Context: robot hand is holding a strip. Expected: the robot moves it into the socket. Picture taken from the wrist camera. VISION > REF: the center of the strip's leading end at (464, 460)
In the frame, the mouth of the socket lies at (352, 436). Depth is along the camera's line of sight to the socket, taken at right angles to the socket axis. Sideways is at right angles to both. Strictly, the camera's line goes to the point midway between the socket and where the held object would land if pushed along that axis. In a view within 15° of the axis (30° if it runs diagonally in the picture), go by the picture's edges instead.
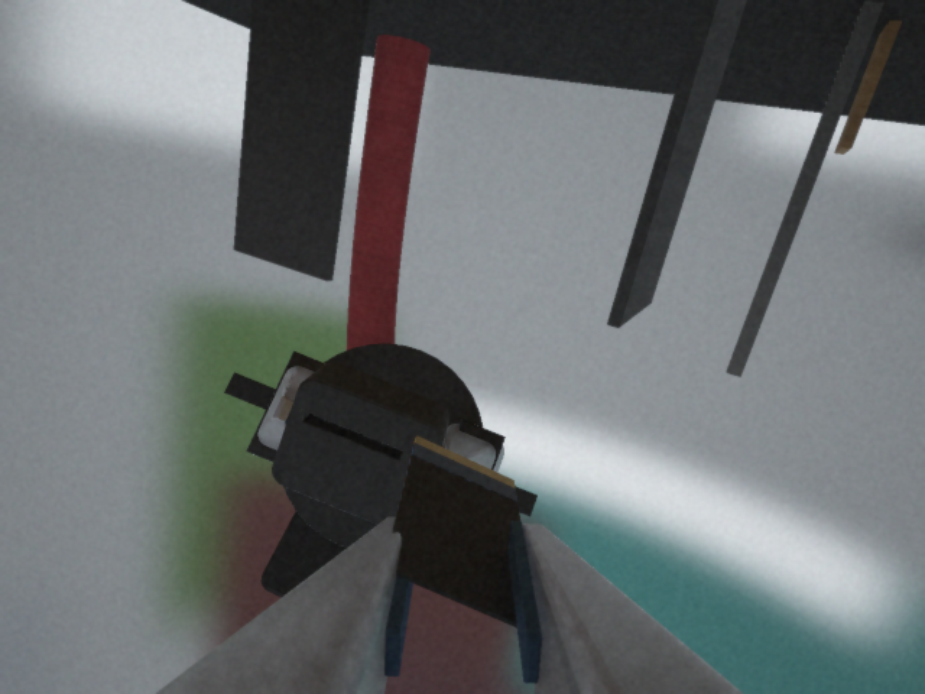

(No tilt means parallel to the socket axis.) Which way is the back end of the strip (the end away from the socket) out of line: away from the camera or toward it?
Toward it
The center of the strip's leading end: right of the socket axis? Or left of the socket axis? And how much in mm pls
26 mm right
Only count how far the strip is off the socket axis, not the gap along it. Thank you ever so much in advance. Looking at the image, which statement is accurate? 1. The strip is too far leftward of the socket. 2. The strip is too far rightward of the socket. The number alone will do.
2
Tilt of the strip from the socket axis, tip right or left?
Left
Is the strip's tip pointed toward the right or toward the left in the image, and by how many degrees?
Toward the left, 4°
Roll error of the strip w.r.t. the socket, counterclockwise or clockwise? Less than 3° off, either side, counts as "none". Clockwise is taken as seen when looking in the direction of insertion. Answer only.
Clockwise
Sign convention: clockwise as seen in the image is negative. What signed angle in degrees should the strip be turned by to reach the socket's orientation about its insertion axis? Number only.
4
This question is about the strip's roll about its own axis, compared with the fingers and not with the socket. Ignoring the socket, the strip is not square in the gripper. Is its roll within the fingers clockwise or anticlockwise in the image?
Clockwise
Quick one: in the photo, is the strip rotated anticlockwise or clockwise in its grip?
It's rotated clockwise in its grip.
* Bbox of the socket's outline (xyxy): [302, 412, 402, 460]
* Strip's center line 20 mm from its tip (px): (464, 505)
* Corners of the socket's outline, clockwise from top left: (305, 412), (402, 451), (398, 460), (302, 421)
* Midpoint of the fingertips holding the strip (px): (464, 535)
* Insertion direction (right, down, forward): [0.09, -0.23, 0.97]
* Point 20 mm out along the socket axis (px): (325, 473)
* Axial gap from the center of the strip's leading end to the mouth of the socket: 10 mm
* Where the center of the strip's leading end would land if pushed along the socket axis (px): (468, 442)
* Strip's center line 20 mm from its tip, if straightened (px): (456, 506)
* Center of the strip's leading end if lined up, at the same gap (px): (340, 452)
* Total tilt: 4°
